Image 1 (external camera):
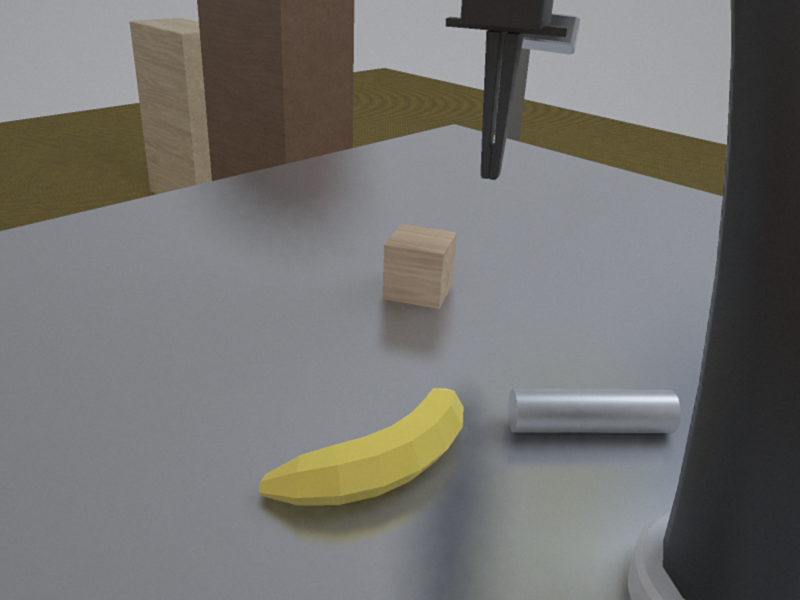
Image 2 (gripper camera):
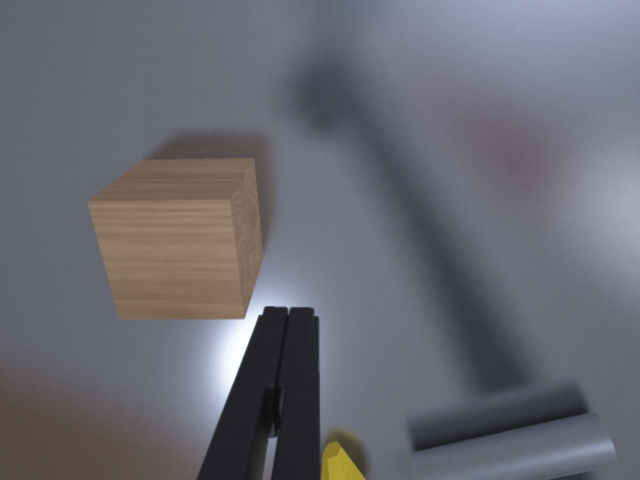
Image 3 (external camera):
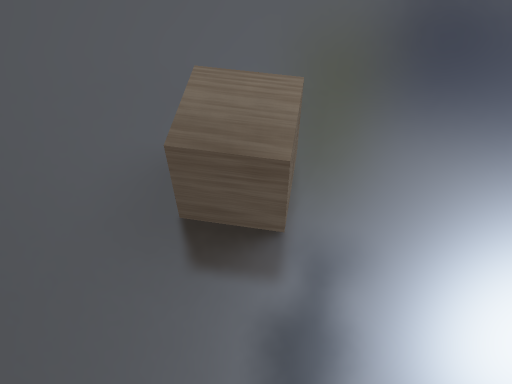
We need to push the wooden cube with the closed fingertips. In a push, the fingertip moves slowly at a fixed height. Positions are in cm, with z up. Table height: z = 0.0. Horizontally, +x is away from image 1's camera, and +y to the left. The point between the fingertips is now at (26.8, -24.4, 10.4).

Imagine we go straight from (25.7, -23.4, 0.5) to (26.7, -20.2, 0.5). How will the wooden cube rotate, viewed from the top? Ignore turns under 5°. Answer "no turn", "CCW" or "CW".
no turn
